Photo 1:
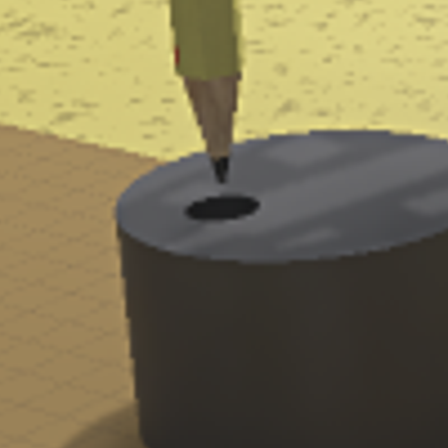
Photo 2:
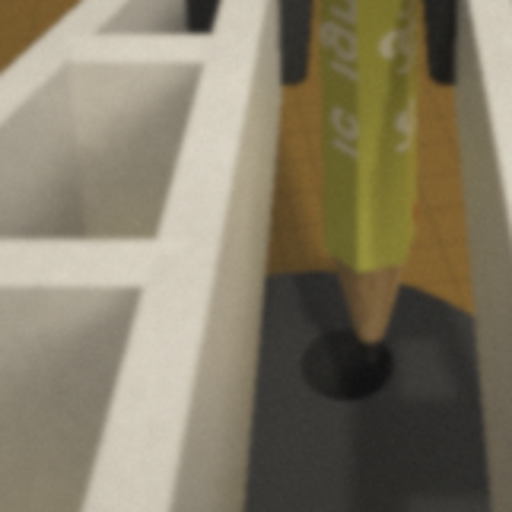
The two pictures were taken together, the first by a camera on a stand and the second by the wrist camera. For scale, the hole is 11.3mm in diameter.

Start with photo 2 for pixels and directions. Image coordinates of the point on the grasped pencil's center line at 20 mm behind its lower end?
(370,225)

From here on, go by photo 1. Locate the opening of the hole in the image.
(222,208)

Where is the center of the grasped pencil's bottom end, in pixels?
(222,182)

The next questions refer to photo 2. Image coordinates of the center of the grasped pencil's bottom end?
(370,360)

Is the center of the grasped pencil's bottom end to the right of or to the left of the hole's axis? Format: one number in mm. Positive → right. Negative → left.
2.8

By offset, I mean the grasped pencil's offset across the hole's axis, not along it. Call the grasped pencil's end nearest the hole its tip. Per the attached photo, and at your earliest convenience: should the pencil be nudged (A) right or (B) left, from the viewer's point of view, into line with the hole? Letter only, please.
B

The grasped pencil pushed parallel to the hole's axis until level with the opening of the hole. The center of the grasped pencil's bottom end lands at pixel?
(370,378)

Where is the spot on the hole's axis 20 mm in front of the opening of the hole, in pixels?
(345,231)

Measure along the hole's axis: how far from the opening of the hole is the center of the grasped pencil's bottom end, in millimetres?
2.8 mm

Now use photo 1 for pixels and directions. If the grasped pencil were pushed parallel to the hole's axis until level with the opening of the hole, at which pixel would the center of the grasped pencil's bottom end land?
(223,200)

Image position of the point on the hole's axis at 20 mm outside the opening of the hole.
(209,80)

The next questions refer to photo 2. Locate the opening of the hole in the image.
(347,363)

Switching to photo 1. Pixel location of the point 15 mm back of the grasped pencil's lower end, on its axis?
(212,87)

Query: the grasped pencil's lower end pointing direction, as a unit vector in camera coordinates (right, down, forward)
[0.03, 0.94, 0.34]

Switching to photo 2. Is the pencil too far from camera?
No

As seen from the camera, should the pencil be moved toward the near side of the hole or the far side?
far

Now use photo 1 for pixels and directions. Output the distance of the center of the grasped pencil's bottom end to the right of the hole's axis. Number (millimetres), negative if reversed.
0.3

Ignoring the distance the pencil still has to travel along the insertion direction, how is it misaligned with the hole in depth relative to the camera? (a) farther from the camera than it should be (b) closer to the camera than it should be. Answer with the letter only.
a
